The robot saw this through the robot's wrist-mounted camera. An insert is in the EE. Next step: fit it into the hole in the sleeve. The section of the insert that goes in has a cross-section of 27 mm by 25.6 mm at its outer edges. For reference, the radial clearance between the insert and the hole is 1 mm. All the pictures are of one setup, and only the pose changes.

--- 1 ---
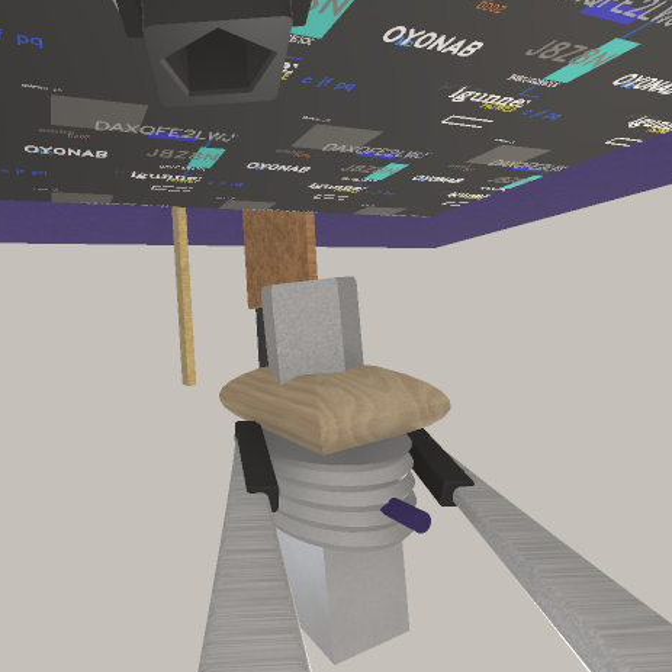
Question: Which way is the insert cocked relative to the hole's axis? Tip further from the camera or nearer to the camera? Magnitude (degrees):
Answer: 6° nearer

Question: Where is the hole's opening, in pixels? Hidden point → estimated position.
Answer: [218, 68]

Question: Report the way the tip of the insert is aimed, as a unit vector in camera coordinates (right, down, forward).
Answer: [-0.11, -0.99, -0.09]

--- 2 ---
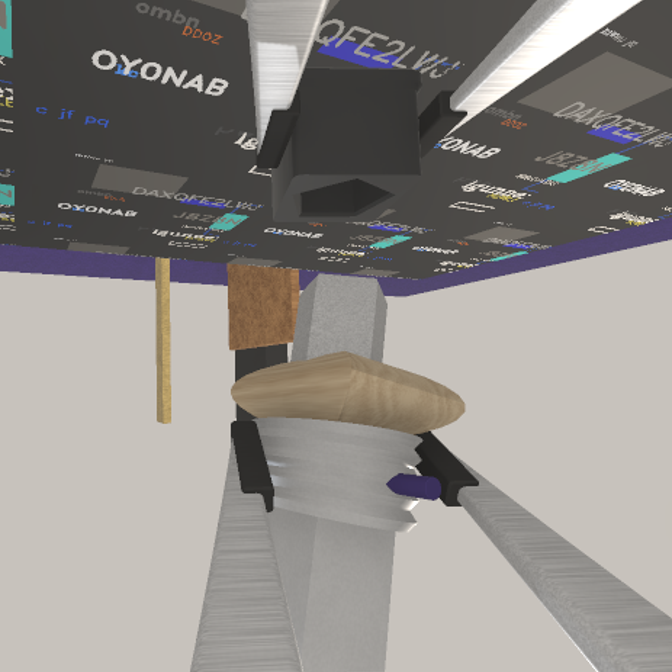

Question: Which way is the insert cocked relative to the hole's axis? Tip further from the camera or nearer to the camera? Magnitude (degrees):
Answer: 12° further

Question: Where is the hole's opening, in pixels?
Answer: [339, 201]

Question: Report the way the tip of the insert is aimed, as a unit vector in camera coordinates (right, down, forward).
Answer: [0.17, -0.95, 0.24]

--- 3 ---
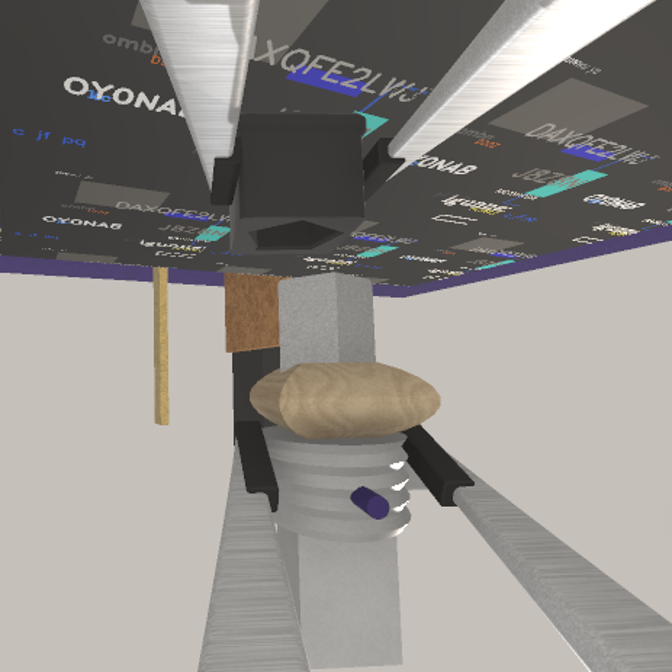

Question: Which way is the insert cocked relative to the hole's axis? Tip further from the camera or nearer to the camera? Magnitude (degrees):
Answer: 0°

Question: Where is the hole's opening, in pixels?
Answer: [290, 238]

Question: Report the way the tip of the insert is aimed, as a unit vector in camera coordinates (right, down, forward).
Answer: [-0.02, -1.00, 0.08]

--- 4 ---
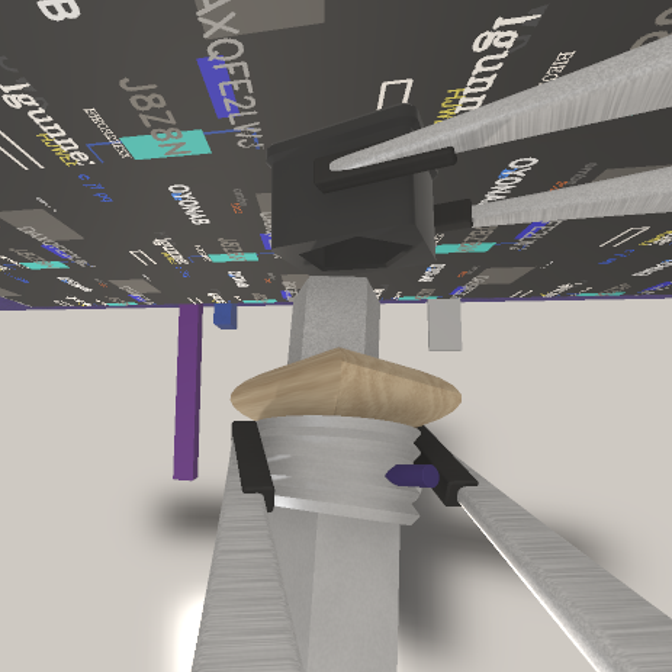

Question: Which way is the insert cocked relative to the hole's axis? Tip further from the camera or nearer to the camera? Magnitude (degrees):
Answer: 11° further

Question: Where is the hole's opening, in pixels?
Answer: [355, 256]

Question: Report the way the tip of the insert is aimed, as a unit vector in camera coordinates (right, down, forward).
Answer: [0.13, -0.95, 0.29]

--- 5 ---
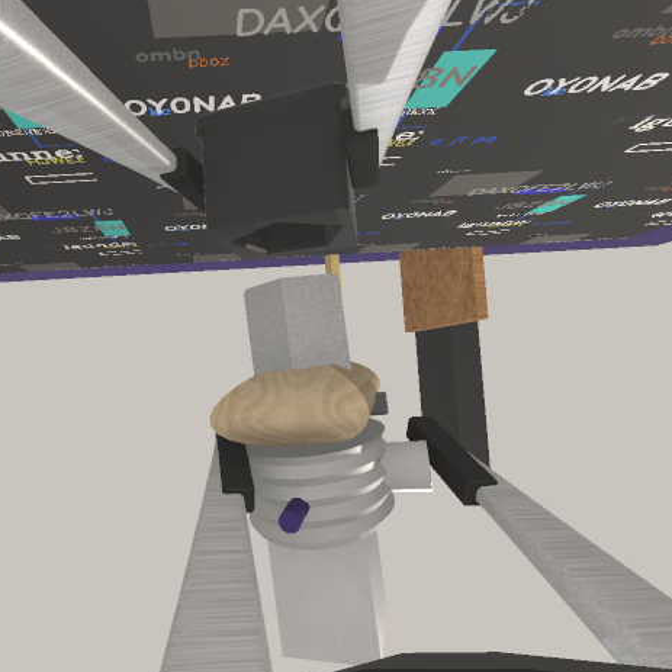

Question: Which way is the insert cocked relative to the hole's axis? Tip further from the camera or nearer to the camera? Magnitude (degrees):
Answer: 3° nearer

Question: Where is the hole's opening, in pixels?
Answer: [287, 239]

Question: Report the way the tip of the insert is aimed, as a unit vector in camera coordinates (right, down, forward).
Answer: [-0.13, -0.99, 0.02]
